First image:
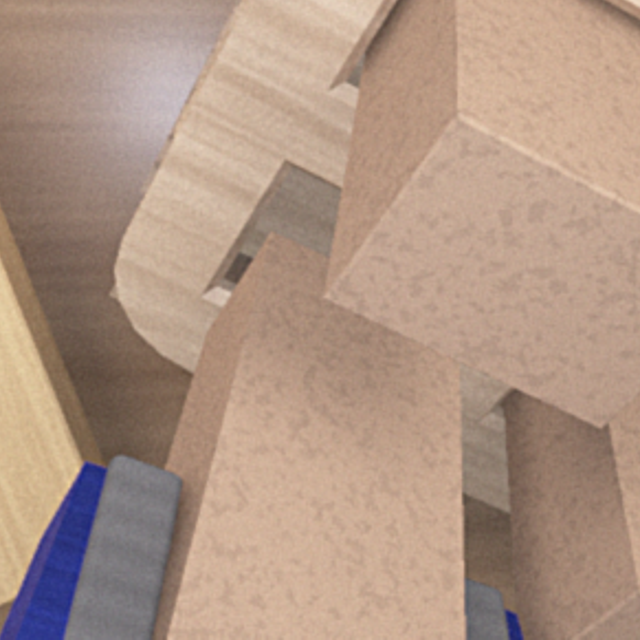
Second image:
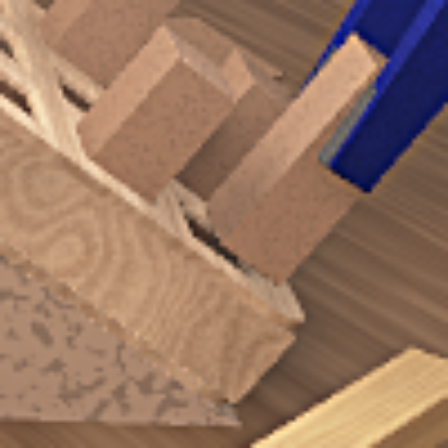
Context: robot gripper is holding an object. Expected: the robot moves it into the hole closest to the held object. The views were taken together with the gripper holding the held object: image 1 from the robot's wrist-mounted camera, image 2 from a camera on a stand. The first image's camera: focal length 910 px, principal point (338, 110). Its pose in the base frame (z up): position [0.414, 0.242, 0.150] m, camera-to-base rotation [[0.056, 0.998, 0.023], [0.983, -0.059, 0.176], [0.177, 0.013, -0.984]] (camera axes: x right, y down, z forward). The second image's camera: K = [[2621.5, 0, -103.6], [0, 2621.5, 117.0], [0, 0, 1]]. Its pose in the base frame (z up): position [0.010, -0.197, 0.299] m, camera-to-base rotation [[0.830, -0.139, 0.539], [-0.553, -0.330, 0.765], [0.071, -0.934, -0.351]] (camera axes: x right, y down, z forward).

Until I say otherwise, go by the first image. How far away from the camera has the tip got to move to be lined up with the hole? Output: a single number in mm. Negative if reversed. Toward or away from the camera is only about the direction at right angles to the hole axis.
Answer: -5.6

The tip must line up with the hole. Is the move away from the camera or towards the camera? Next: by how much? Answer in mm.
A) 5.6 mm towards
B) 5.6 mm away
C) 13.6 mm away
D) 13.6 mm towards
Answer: A

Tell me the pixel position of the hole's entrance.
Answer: (352, 285)

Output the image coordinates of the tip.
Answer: (329, 324)

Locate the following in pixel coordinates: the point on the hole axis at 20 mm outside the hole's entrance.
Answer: (335, 414)

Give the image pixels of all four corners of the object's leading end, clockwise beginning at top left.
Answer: (272, 229), (458, 318), (381, 409), (207, 331)

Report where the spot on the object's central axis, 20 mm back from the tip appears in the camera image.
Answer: (310, 457)

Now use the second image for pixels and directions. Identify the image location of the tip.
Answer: (240, 246)

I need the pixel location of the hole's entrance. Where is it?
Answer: (218, 238)

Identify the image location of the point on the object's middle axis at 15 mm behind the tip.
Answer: (278, 203)

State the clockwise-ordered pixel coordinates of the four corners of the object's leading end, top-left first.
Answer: (203, 206), (259, 247), (278, 287), (220, 245)

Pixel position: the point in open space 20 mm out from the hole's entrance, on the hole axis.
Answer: (269, 181)

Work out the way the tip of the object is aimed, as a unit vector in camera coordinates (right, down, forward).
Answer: [-0.62, 0.75, 0.24]

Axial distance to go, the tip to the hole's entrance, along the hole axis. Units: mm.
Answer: 1.7 mm

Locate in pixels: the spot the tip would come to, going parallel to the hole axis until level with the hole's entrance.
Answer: (236, 251)

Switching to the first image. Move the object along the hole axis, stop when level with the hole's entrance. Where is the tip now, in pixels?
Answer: (331, 315)

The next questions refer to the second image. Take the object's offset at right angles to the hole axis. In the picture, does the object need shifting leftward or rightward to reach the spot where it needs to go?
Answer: It needs shifting leftward.
